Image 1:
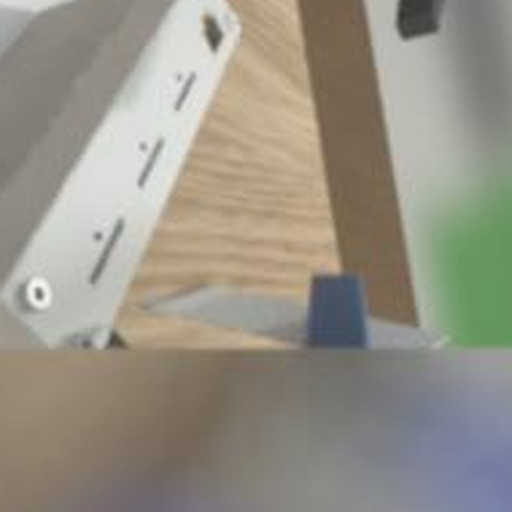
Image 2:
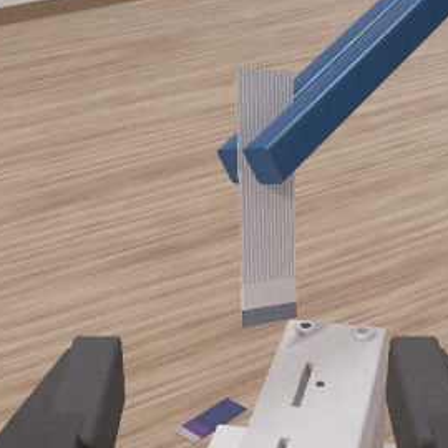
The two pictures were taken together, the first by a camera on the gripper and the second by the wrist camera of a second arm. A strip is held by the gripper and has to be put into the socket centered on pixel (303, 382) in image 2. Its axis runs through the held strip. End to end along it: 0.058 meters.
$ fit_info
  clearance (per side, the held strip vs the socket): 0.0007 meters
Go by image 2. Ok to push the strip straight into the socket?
Not yet. Swing the strip's back end 22.0° closer to the camera, pivoting on its tip. Turn it 32.0° counterclockwise, as seen from its back end. Shift the strip 7.6 mm right and 8.4 mm closer to the camera. Then push it straight in.

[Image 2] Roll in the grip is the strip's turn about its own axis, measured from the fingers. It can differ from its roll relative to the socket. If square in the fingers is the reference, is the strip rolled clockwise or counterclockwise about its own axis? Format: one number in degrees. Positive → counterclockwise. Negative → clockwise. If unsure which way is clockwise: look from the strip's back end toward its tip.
0.0
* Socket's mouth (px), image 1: (108, 250)
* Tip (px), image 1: (170, 294)
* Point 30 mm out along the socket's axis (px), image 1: (236, 222)
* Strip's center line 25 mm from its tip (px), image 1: (268, 316)
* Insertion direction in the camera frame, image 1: [-0.93, 0.17, 0.33]
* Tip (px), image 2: (270, 322)
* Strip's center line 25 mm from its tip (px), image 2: (267, 216)
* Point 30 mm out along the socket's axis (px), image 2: (301, 271)
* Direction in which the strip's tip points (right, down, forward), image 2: [0.02, 0.98, 0.22]
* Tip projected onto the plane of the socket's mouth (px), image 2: (271, 364)
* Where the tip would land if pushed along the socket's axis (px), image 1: (122, 303)
